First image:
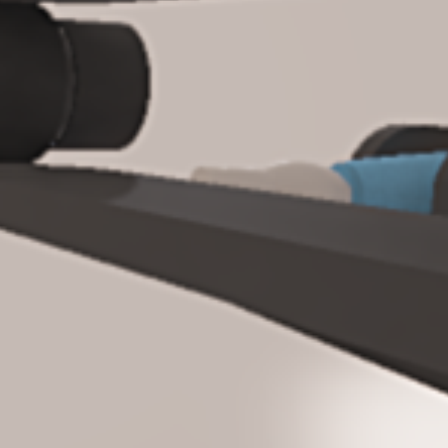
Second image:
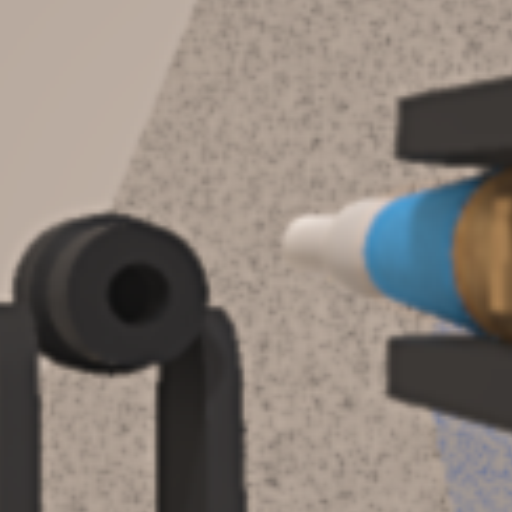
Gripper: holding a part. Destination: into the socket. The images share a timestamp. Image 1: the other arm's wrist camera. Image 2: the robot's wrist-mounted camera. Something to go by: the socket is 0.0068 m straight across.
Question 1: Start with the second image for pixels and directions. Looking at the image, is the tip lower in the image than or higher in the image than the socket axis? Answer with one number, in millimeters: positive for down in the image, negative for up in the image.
-4
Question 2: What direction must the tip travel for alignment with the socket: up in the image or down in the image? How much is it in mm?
4 mm down
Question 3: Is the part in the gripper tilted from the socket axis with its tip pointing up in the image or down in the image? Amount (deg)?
3° up
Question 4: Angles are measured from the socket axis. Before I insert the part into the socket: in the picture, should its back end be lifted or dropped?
Lifted
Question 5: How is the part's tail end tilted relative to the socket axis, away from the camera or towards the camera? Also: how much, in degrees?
2° away
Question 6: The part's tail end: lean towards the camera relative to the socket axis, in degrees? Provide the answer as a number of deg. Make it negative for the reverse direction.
-2
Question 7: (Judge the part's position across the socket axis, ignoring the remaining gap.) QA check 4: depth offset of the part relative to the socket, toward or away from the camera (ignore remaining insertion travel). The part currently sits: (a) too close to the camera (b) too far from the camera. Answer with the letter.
b
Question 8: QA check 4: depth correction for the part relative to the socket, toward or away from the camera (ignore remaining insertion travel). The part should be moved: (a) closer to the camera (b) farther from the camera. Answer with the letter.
a
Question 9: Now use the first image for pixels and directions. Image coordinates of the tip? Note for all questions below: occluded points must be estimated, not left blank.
(199, 188)
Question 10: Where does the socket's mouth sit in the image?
(116, 86)
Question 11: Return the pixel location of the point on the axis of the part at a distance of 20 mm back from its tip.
(326, 195)
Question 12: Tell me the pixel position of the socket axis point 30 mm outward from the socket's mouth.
(319, 93)
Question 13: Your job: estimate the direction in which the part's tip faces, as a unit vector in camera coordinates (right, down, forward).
[-0.93, -0.06, -0.36]
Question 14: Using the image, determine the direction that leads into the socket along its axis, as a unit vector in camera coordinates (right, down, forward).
[-0.92, -0.01, -0.39]
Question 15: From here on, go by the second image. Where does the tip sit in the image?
(308, 245)
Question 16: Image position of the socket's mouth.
(139, 294)
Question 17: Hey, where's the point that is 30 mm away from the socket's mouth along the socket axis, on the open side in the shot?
(228, 295)
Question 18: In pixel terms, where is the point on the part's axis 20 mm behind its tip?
(400, 249)
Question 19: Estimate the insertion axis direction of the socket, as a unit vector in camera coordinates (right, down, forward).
[-0.43, -0.03, 0.90]
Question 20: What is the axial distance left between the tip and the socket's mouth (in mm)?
16
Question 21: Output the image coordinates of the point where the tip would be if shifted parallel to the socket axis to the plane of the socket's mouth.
(256, 250)
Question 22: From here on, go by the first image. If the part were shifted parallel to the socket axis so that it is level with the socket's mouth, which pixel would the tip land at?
(91, 189)
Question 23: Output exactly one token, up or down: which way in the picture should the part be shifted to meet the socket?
up
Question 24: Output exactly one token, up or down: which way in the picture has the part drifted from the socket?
down
